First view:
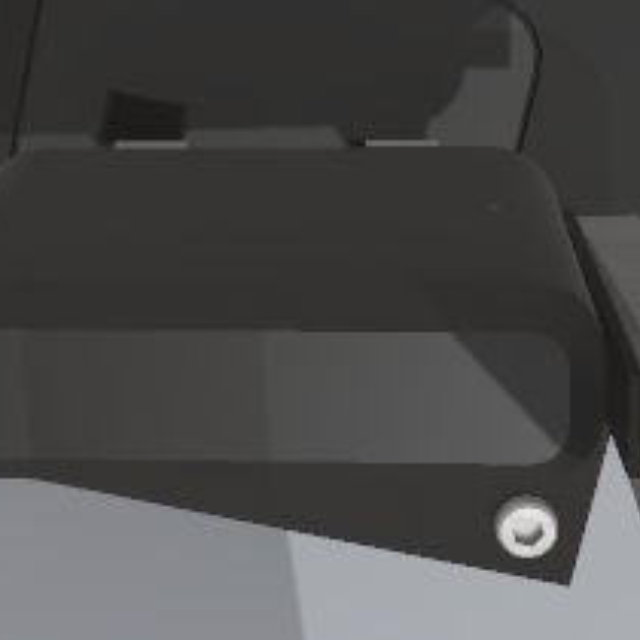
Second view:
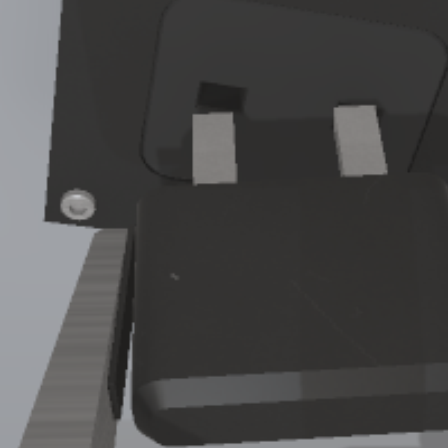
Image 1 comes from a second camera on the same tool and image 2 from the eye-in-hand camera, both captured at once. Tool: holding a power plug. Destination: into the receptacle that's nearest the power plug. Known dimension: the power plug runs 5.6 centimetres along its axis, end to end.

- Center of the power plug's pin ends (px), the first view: (276, 161)
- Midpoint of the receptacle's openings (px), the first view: (264, 149)
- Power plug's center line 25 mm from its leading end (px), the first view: (264, 245)
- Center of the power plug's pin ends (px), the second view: (283, 117)
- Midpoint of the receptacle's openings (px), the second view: (290, 108)
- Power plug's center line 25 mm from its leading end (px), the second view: (295, 233)
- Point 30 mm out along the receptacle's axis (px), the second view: (297, 238)
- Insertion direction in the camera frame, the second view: [-0.02, -0.70, 0.72]
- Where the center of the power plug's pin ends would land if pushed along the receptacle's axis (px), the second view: (282, 107)
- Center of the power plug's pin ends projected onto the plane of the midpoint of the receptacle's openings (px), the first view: (276, 152)
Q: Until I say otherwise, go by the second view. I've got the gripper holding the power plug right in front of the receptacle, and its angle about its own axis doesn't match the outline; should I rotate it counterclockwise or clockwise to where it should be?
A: Rotate it 12.6° clockwise.
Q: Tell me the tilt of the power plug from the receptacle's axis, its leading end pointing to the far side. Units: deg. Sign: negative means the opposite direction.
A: -3.4
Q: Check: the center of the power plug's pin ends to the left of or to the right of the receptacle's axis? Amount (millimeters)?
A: Left, 1 mm
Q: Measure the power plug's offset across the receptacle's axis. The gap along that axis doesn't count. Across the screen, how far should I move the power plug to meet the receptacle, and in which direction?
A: 1 mm to the right
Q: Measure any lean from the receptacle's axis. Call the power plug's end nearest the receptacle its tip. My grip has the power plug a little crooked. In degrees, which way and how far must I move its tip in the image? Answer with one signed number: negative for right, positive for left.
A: -2.0°
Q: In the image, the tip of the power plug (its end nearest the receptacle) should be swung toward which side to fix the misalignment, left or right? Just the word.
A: right
